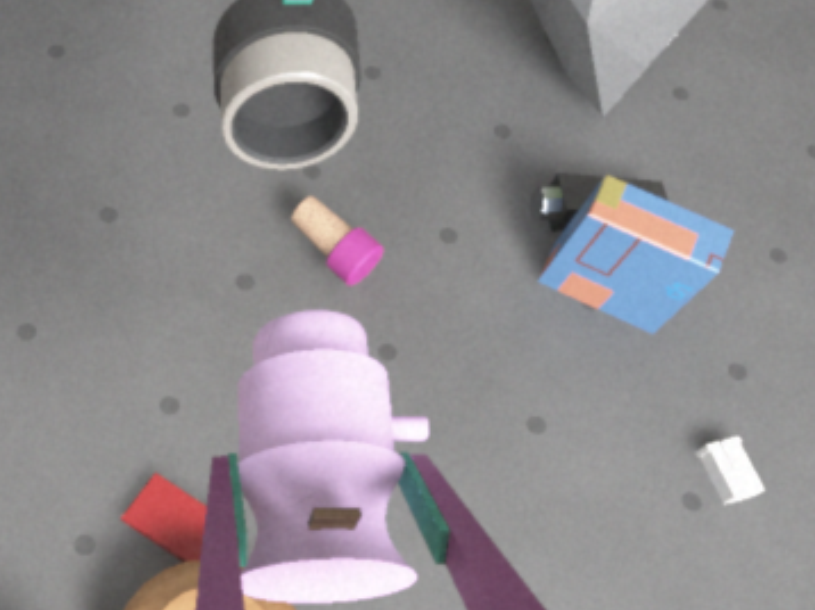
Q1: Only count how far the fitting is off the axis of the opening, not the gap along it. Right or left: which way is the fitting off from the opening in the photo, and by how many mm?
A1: Right, 1.3 mm
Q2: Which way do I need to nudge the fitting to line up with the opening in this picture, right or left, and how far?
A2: Left, 1.3 mm
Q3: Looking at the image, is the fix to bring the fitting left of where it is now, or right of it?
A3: The fix is to bring it left.
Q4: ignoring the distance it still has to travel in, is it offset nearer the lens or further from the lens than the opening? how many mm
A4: nearer the lens, 5.9 mm
